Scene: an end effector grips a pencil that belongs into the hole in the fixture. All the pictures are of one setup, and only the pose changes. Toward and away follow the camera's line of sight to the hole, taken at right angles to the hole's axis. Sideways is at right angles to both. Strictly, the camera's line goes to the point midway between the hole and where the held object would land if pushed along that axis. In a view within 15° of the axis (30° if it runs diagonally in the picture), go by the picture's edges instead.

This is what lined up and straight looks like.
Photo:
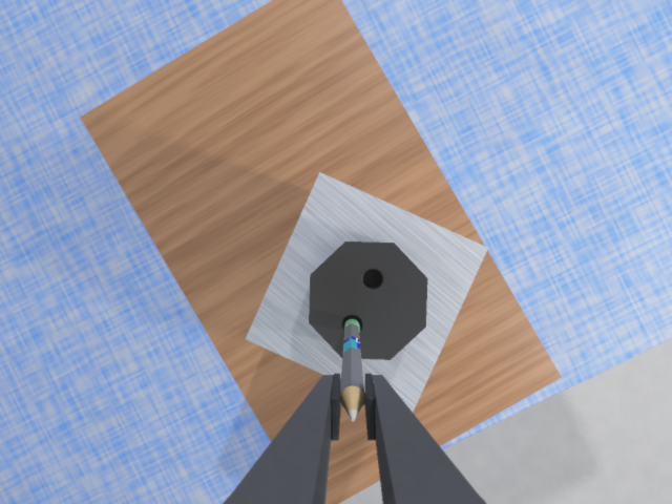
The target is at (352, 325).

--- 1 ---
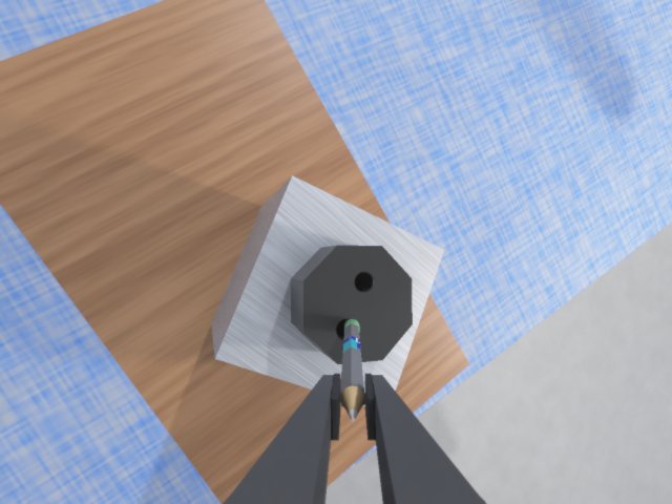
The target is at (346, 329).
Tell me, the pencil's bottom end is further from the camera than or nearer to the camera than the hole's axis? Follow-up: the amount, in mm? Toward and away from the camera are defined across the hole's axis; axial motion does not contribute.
further, 1.6 mm
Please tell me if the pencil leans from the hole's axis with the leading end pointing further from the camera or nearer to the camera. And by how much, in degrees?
further, 18°
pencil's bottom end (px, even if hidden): (352, 326)
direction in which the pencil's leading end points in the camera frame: [0.02, -0.02, 1.00]

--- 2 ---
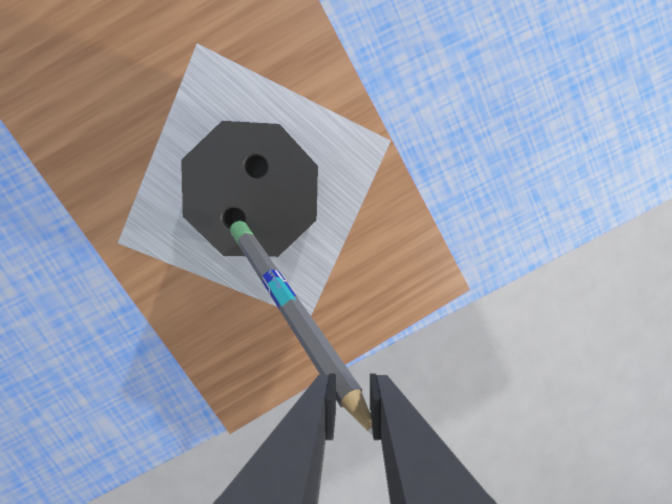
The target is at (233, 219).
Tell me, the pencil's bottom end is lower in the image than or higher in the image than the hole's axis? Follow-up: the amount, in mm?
lower, 3.1 mm
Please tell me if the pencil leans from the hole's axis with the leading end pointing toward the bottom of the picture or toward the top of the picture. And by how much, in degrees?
up, 24°
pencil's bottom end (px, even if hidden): (237, 227)
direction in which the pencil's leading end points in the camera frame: [-0.50, -0.52, 0.69]

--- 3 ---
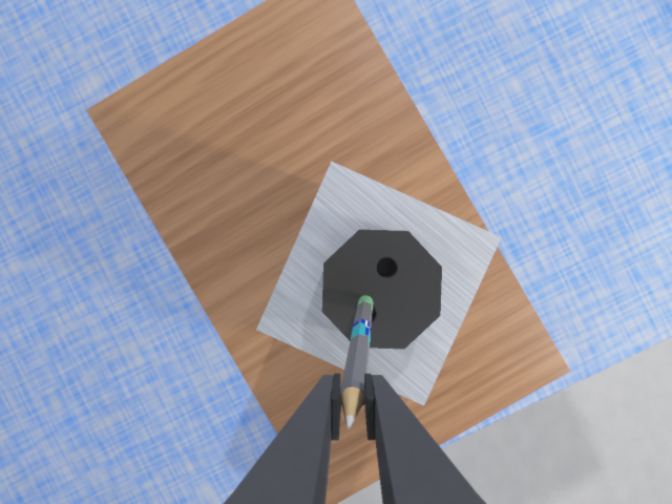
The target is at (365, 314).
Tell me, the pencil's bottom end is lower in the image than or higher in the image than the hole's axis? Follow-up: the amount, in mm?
higher, 6.3 mm
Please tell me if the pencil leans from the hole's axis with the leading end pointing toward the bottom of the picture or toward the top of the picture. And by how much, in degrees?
up, 7°
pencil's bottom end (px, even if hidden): (365, 302)
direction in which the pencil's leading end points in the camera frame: [0.09, -0.15, 0.98]

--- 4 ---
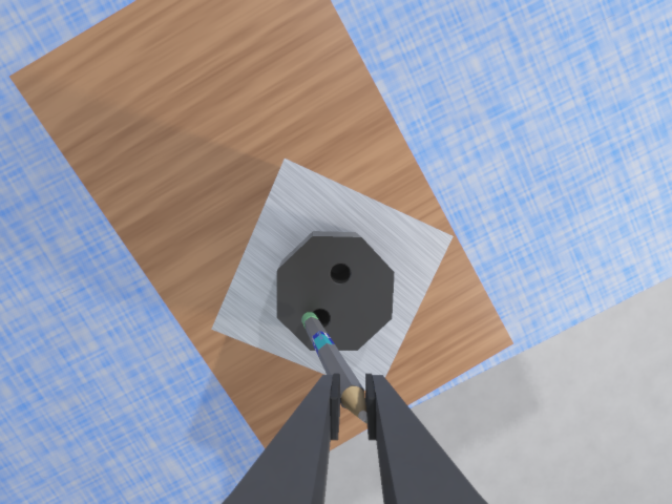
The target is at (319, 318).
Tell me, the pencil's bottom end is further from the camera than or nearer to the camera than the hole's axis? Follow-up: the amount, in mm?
nearer, 1.7 mm
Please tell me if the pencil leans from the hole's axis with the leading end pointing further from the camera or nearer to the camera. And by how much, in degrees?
further, 5°
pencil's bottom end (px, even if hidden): (308, 319)
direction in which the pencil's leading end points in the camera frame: [-0.21, -0.06, 0.98]

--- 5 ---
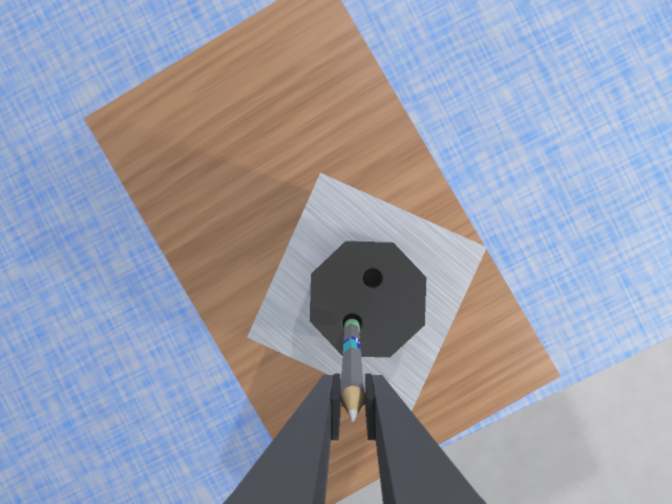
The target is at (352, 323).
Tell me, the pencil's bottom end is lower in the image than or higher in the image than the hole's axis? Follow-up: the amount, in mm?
lower, 0.3 mm
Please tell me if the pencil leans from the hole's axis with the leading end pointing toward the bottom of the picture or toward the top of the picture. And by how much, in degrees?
0°
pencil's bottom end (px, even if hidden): (352, 326)
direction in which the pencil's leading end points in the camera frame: [0.02, -0.02, 1.00]

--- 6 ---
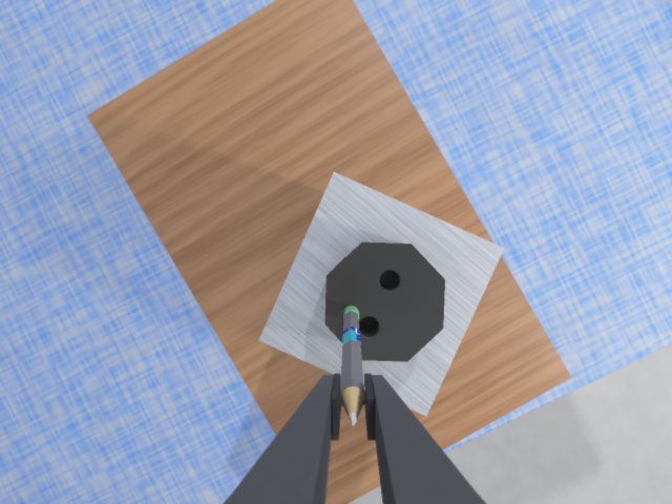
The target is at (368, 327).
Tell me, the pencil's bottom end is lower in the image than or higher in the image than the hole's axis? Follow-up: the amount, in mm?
higher, 7.3 mm
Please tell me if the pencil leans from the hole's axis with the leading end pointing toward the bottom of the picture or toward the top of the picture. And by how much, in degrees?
up, 4°
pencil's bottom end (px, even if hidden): (351, 312)
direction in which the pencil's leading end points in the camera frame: [0.02, -0.09, 1.00]

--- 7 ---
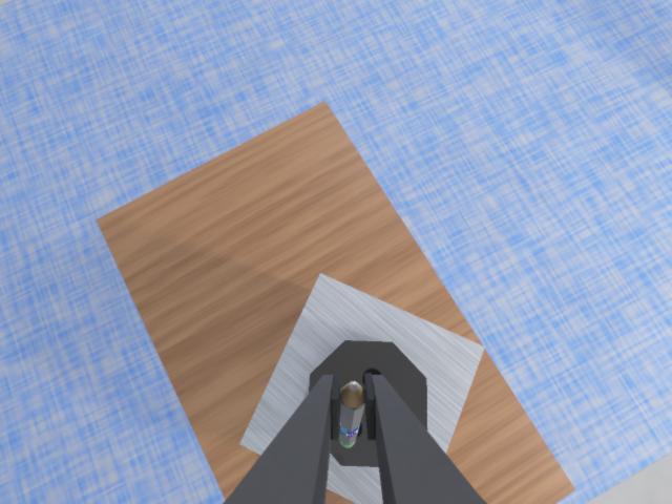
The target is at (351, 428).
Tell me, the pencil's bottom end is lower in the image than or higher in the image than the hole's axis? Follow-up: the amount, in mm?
lower, 2.5 mm
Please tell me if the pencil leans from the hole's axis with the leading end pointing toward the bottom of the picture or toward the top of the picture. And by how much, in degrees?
down, 19°
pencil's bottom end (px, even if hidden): (347, 439)
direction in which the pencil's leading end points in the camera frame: [-0.01, 0.52, 0.85]
